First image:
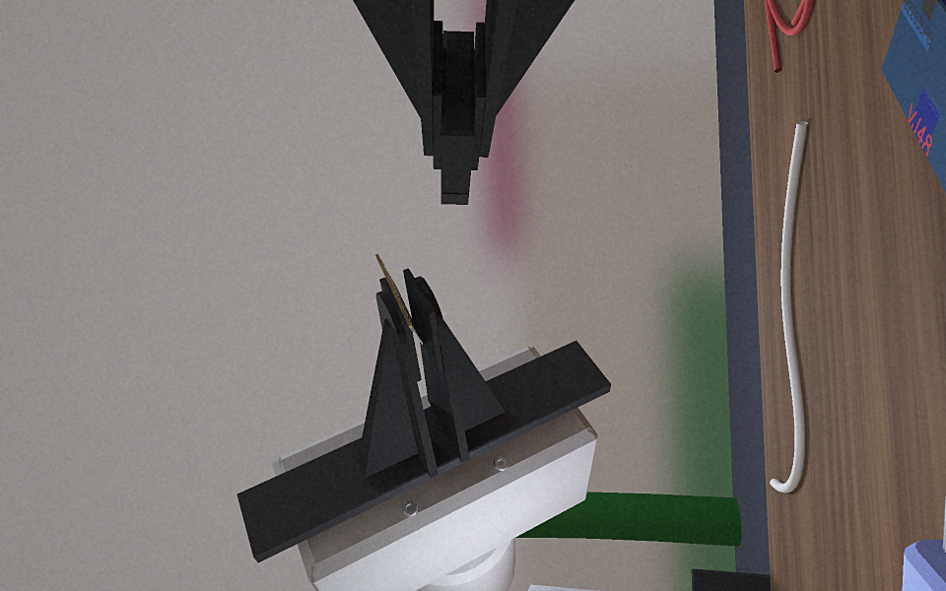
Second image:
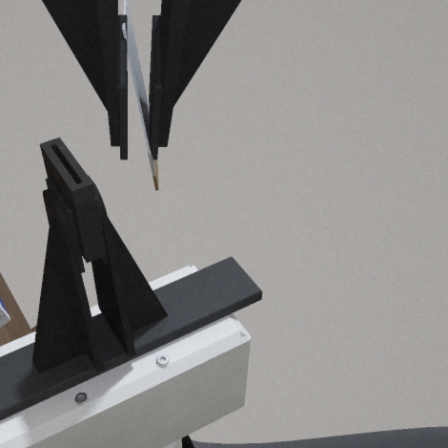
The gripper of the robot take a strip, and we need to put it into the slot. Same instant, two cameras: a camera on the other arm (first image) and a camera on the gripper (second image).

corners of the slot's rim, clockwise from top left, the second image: (49, 145), (55, 143), (82, 181), (76, 183)
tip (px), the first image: (393, 289)
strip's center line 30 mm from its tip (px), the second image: (132, 49)
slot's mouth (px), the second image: (65, 162)
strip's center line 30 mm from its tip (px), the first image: (406, 311)
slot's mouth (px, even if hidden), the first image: (455, 157)
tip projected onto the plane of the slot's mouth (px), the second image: (159, 204)

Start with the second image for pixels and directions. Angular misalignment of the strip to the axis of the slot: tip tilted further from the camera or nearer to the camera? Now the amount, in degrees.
nearer, 6.4°
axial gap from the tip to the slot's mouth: 12.1 mm

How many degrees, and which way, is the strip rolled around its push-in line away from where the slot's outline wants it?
26.0° clockwise.
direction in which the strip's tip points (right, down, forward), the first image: [-0.01, -0.21, -0.98]
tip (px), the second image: (156, 167)
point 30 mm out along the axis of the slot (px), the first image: (452, 214)
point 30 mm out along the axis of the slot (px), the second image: (45, 65)
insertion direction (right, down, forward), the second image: [0.06, 0.66, 0.74]
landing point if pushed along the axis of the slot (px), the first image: (389, 271)

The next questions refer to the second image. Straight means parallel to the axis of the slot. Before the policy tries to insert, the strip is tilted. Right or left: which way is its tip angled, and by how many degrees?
Right, 5.9 degrees

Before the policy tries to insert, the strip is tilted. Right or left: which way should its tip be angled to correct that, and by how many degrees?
Left, 5.9 degrees

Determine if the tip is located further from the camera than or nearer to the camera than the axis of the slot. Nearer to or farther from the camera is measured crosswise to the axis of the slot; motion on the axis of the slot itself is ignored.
nearer

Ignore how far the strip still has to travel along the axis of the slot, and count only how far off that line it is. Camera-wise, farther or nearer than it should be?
Nearer

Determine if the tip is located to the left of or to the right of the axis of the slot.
right

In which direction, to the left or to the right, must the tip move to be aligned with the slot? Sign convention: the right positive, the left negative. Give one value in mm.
-23.8

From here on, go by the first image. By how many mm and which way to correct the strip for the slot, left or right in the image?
16.7 mm right

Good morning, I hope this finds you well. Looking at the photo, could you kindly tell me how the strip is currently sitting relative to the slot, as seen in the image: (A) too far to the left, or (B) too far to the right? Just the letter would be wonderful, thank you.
A
